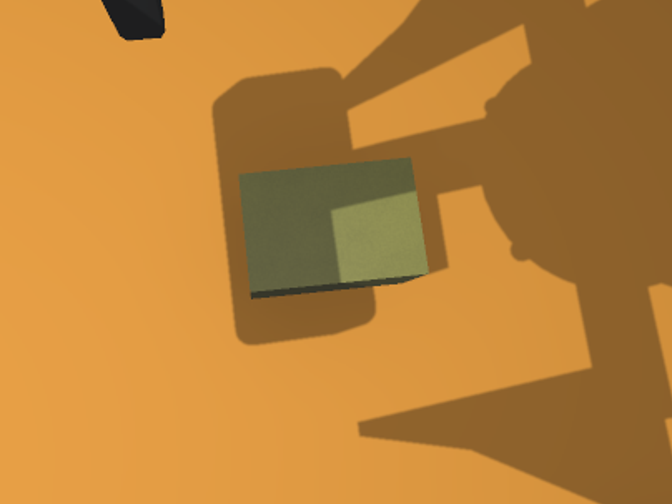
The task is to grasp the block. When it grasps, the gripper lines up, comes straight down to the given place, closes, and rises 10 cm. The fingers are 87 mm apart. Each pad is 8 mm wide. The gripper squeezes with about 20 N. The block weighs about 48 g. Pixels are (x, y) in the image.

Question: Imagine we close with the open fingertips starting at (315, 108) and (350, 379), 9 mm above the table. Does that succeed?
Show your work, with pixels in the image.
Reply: Way in: clear.
The fingers overlap it by 23 mm from their tips.
Width at the pads: 33 mm
Once gripped, the pads press on it head-on.
Weight: about 48 g
Center of mass: (326, 232), 3 mm horizontally from the middle of where it's gripped
The pads can hold that.
Answer: Yes.
